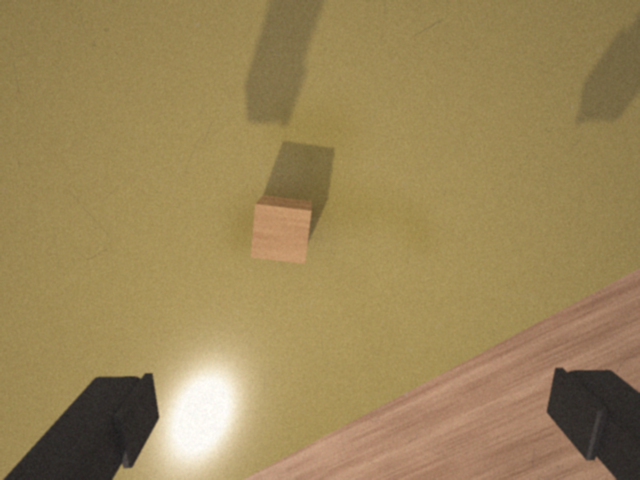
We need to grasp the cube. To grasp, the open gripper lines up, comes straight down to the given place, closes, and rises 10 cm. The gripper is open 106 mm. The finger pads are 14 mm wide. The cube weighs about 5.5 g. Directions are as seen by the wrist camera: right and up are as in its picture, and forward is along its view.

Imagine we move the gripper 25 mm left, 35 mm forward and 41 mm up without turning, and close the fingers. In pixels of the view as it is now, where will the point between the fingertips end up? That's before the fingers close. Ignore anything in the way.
(277, 240)

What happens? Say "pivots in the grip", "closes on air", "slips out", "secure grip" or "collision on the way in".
closes on air
